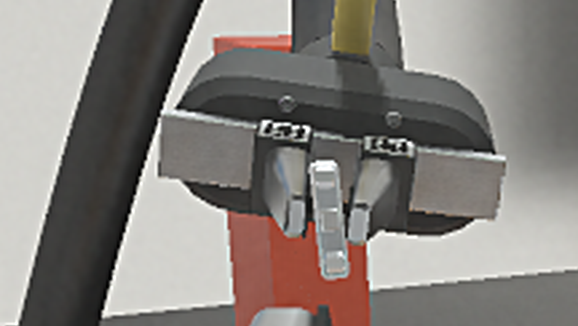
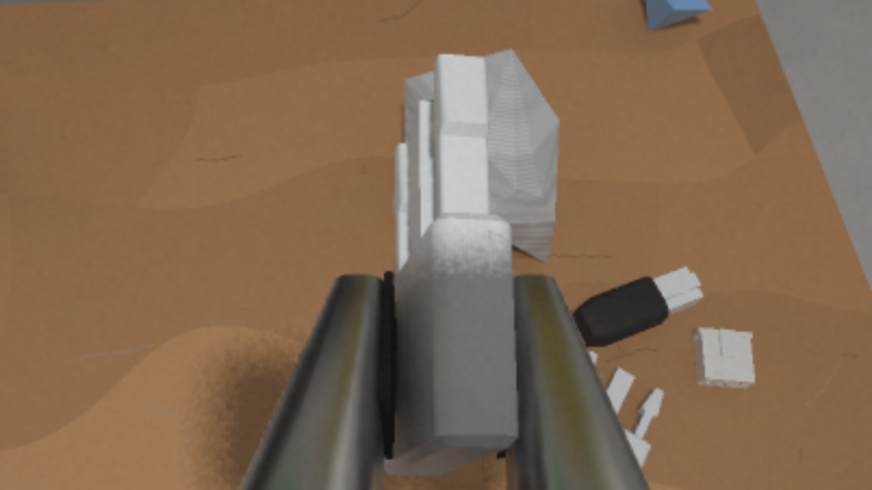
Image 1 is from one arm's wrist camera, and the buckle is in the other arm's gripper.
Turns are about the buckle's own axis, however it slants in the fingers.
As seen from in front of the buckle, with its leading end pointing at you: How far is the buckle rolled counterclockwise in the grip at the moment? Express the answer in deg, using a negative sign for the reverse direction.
12.7

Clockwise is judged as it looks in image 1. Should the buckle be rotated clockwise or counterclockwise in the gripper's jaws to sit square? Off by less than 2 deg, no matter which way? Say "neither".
clockwise

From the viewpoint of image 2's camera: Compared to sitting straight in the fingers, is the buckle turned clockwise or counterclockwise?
clockwise
